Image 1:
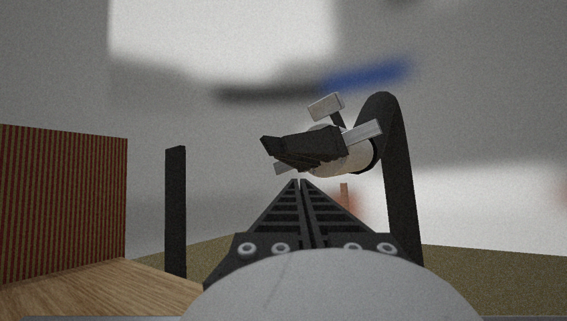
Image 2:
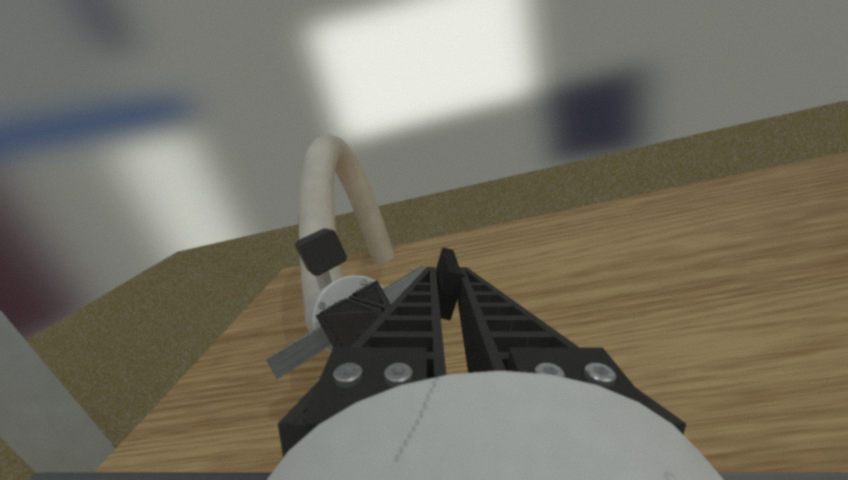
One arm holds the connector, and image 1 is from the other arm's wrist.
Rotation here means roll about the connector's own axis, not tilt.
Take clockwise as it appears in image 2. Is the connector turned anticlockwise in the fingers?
no

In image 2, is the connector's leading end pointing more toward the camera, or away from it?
away
